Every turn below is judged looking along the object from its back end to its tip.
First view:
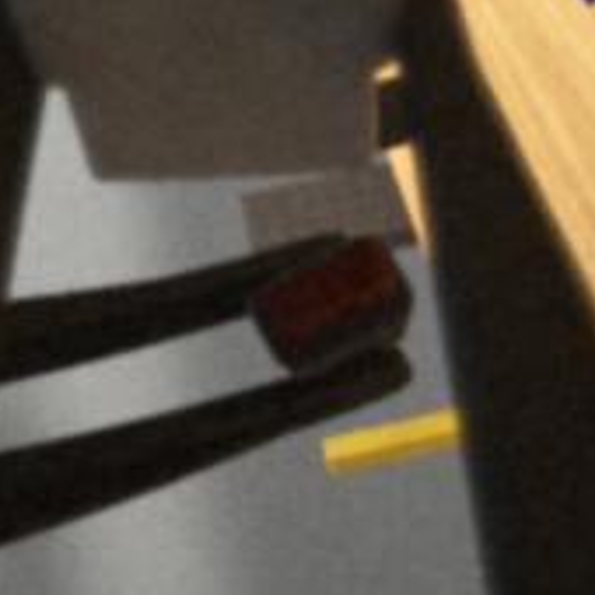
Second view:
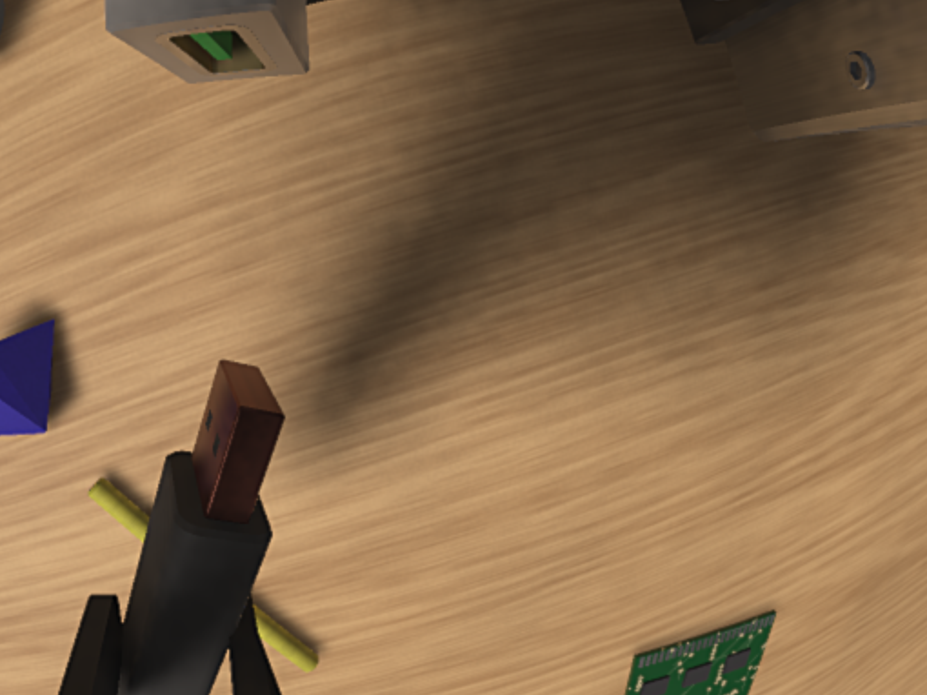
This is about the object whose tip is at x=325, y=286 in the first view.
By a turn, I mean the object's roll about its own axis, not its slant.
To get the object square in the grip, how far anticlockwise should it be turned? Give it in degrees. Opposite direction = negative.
6
